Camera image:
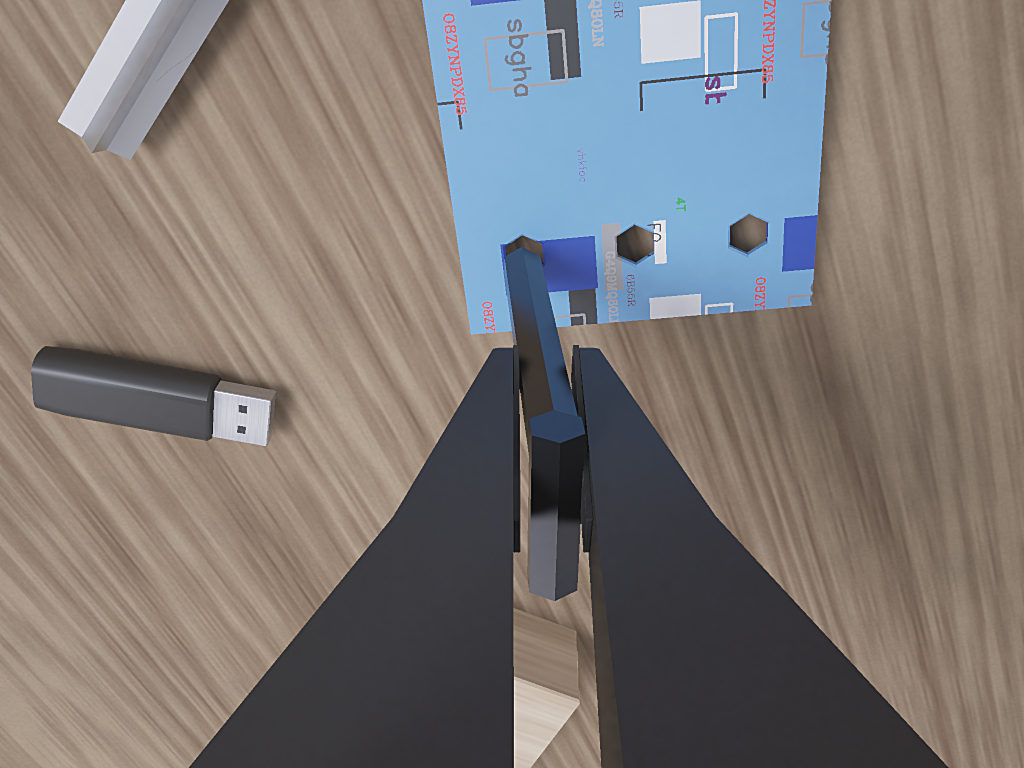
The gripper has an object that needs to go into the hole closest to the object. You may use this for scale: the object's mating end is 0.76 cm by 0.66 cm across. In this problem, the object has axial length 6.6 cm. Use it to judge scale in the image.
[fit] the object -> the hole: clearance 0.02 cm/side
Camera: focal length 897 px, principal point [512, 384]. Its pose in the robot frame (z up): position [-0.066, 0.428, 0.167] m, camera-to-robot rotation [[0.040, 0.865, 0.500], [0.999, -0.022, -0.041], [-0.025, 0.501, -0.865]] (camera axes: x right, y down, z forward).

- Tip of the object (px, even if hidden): [521, 265]
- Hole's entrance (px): [524, 255]
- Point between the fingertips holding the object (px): [545, 361]
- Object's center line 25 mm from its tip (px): [532, 323]
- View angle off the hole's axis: 22°
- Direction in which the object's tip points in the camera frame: [-0.06, -0.49, 0.87]
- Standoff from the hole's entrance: 2.7 mm
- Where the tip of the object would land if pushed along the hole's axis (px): [522, 259]
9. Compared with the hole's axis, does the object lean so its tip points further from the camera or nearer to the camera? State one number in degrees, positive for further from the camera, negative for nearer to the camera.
1
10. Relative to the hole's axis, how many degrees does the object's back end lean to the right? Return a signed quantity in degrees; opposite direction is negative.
5
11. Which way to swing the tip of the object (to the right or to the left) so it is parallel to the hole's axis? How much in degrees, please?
5° right
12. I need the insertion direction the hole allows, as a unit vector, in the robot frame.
[0.00, 0.00, -1.00]
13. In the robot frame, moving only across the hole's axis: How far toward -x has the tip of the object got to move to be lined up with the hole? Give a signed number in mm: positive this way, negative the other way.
0.7
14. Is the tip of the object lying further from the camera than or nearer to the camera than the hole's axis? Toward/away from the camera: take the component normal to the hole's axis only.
Further
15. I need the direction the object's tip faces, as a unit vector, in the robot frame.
[0.00, -0.09, -1.00]
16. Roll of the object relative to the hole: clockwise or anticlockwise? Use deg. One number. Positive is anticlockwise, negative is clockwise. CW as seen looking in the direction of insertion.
-6
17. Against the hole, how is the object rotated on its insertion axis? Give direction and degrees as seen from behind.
Clockwise 6°
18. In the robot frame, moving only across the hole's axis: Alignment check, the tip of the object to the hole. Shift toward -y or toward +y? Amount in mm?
0.5 mm +y
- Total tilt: 5°
